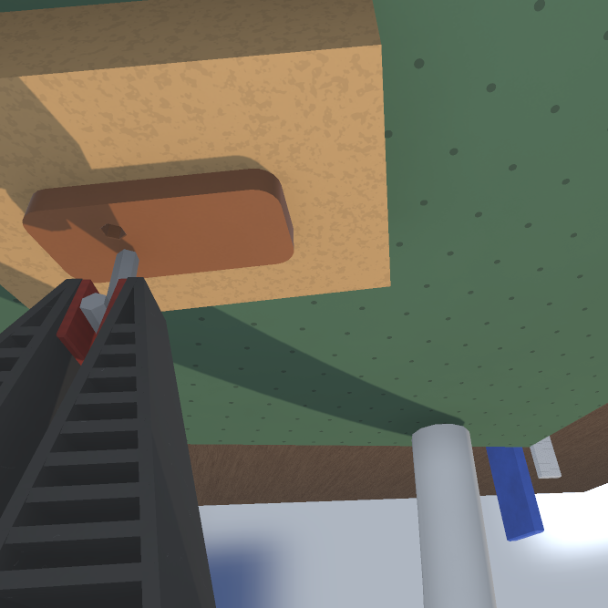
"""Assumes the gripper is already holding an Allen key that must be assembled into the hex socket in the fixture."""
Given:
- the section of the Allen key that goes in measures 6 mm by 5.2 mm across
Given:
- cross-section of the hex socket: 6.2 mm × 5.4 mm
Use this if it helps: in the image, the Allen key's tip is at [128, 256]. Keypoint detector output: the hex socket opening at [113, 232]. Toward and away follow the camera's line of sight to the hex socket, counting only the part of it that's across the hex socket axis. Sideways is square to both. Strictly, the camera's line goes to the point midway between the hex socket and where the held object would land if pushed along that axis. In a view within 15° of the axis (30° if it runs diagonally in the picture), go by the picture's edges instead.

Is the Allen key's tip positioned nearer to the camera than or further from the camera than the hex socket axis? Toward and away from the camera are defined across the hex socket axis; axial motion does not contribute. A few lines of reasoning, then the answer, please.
Tip at [128, 256], hex socket at [113, 232]
Gap along the axis ≈ 1.7 mm
Pushed straight in, it lands at [129, 251]
Its miss has a component of 15.5 px further from the camera
Scale that way ≈ 2.21 px/mm
Offset = 15.5 / 2.21 = 7.0 mm
=> Further
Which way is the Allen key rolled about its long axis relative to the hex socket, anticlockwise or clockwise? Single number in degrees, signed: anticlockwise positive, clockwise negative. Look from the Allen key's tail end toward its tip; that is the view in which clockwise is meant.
-4
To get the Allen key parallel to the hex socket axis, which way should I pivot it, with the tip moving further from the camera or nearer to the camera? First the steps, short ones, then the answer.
If it were straight, the Allen key would be seen about 52° from end-on
It's seen about 39° from end-on
Its tail end leans 52 - 39 = 13° nearer to the camera, so its tip points further from the camera
=> Nearer
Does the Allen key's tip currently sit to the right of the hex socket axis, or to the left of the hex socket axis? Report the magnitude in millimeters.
5.0 mm right
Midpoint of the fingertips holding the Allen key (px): [118, 300]
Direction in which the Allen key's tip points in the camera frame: [-0.24, -0.70, 0.68]
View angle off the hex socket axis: 50 degrees
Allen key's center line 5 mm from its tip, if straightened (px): [125, 269]
